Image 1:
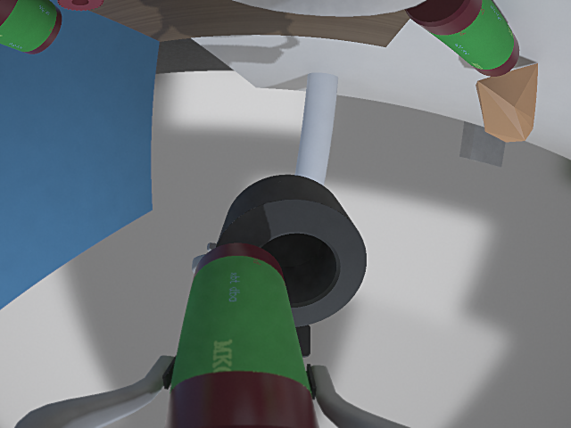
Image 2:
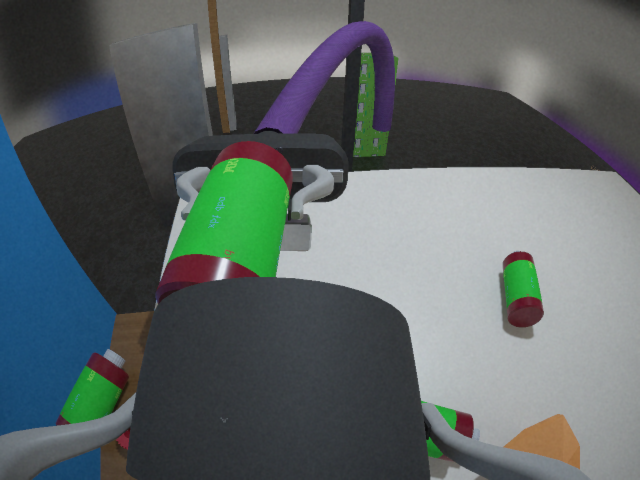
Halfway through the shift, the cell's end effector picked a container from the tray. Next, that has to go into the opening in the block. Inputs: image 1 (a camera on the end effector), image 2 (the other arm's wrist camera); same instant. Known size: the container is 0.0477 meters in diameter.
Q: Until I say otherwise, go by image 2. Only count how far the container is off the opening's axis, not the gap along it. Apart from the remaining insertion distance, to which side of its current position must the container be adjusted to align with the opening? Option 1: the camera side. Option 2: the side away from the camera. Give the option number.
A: 1

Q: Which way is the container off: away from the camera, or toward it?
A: away

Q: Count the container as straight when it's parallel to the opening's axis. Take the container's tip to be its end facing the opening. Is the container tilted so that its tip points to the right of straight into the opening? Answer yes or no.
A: no

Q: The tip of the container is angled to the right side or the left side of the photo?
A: It is angled to the left side.
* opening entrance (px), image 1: (294, 273)
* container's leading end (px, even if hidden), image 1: (238, 279)
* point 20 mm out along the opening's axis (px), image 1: (298, 295)
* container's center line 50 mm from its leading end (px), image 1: (239, 353)
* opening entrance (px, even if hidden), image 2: (286, 346)
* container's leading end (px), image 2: (209, 318)
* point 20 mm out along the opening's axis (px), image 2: (287, 299)
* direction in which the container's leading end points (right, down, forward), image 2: [-0.05, 0.75, -0.66]
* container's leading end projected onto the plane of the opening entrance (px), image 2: (205, 345)
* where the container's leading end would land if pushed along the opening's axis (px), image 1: (240, 267)

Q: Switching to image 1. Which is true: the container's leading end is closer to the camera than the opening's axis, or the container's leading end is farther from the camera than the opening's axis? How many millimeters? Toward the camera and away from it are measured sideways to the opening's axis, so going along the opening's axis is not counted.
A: closer, 4.1 mm

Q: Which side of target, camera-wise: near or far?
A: Near.

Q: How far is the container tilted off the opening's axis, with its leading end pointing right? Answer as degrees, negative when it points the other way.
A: -4

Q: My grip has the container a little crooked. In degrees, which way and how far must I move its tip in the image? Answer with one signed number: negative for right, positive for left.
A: -4°

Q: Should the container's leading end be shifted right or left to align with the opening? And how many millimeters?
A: right, 31.3 mm

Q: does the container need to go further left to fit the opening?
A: no
